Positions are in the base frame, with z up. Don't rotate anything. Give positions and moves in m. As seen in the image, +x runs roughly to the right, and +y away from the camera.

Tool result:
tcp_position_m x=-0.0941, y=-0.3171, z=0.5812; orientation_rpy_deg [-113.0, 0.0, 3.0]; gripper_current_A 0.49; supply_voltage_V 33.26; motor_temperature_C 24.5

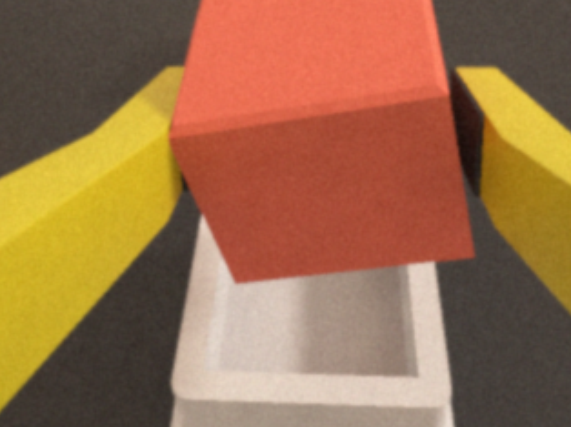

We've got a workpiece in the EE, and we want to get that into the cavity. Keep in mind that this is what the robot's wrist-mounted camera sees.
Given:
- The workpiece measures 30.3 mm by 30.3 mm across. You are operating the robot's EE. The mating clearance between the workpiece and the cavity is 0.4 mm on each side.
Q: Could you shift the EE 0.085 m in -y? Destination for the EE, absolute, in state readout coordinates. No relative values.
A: x=-0.0941, y=-0.4021, z=0.5812

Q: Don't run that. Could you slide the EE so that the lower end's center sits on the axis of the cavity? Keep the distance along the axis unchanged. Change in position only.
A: x=-0.0056, y=0.0000, z=0.0000
